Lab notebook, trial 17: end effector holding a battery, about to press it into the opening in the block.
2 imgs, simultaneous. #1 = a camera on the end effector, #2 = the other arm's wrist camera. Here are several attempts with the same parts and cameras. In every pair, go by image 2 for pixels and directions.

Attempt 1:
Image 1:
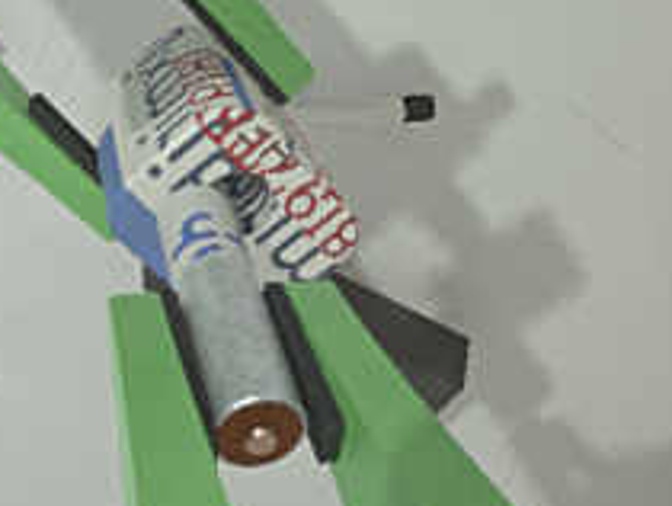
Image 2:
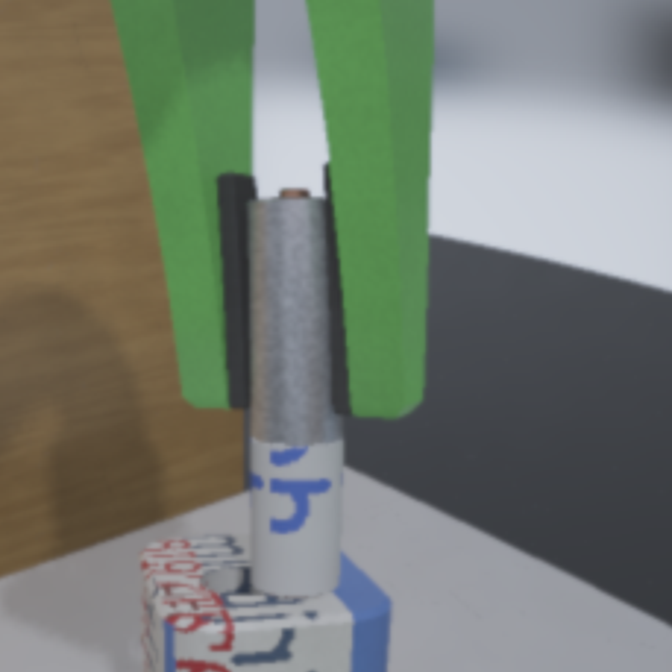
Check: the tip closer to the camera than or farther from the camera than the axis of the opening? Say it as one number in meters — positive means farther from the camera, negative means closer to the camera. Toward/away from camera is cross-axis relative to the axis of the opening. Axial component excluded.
-0.002
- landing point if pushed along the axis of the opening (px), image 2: (294, 585)
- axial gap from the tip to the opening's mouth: 0.000 m

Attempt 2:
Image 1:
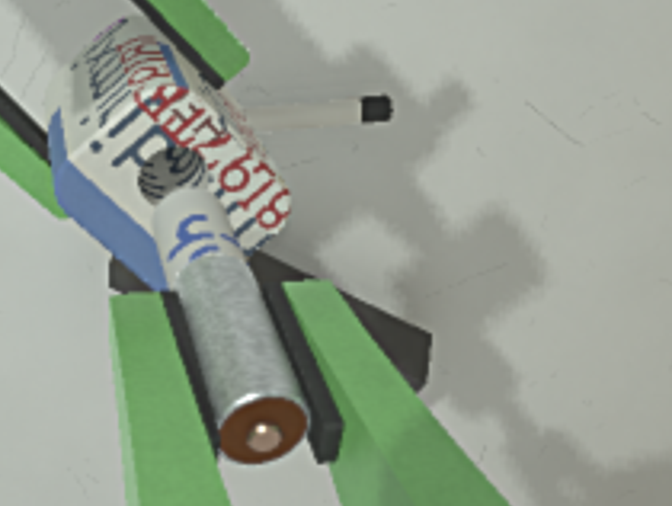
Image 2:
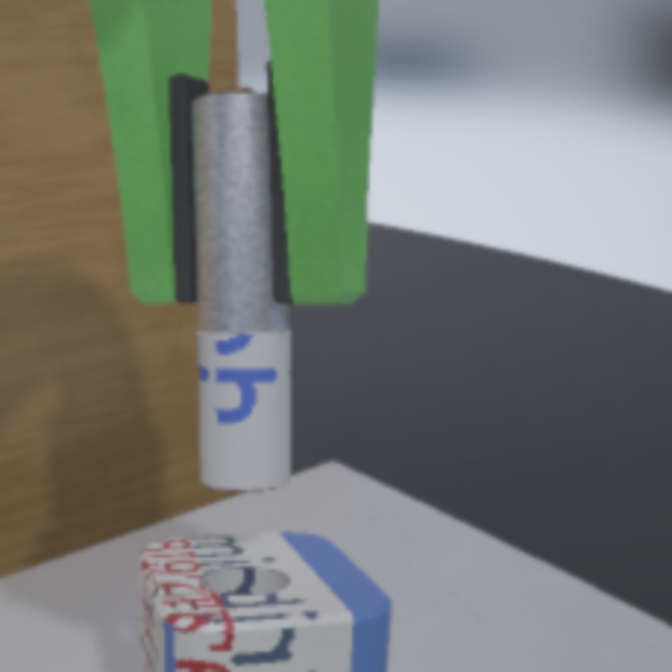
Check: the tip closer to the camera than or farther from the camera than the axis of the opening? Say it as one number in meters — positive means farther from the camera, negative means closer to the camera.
0.000
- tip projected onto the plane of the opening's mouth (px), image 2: (245, 580)
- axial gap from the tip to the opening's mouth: 0.012 m

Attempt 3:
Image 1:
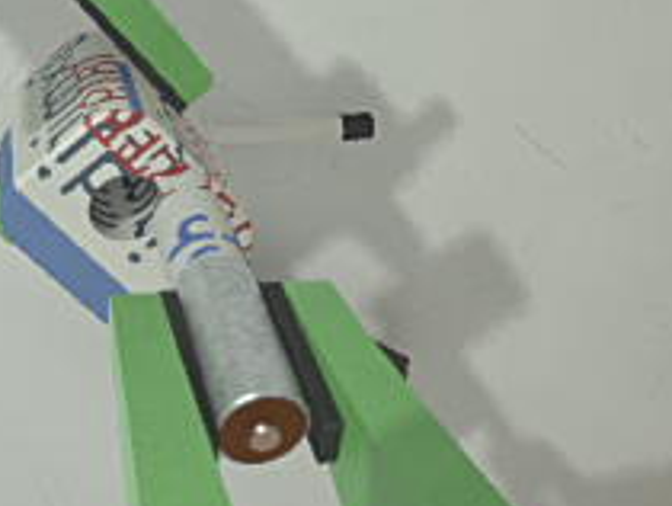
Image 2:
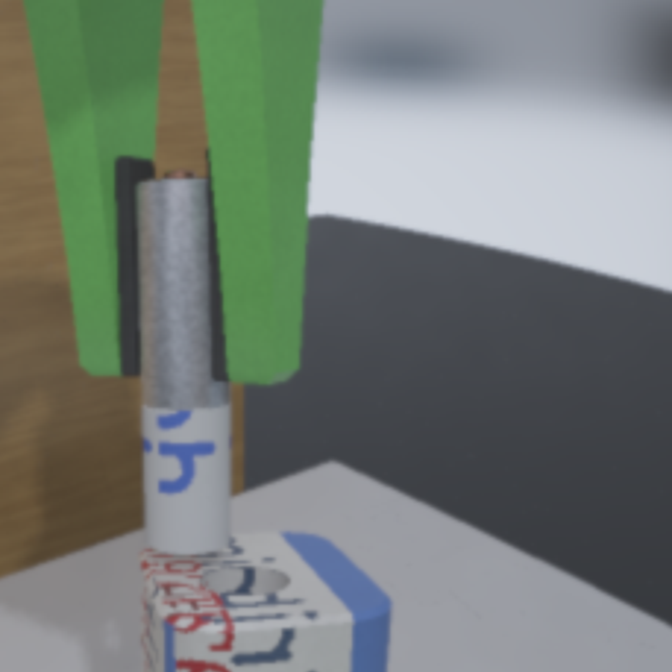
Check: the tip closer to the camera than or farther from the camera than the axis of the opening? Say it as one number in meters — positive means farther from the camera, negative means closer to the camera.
0.005
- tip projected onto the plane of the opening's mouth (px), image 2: (188, 568)
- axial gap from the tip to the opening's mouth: 0.003 m

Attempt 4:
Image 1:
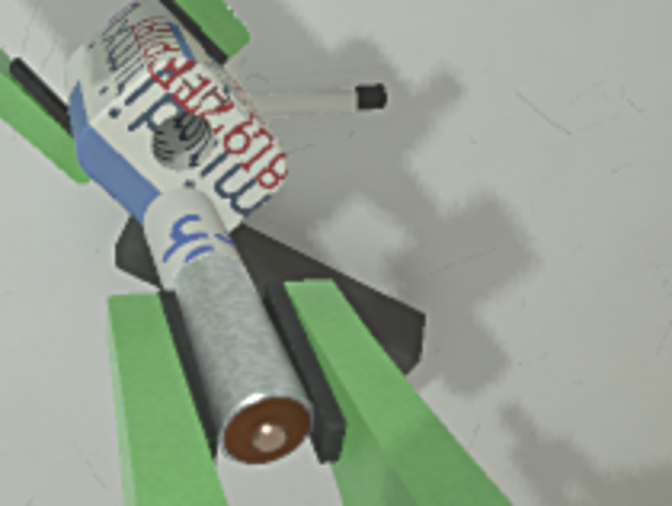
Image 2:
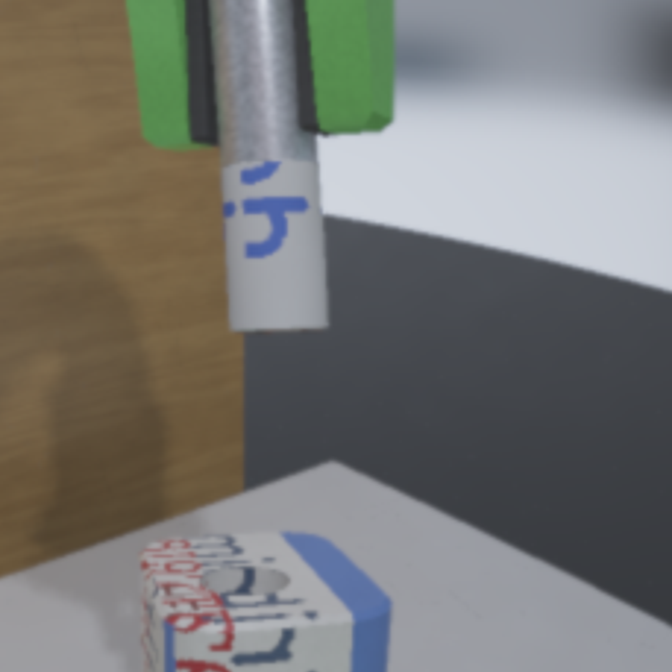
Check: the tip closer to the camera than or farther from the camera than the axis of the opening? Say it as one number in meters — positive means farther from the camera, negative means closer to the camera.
-0.005
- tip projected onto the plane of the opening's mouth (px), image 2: (277, 596)
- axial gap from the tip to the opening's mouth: 0.030 m
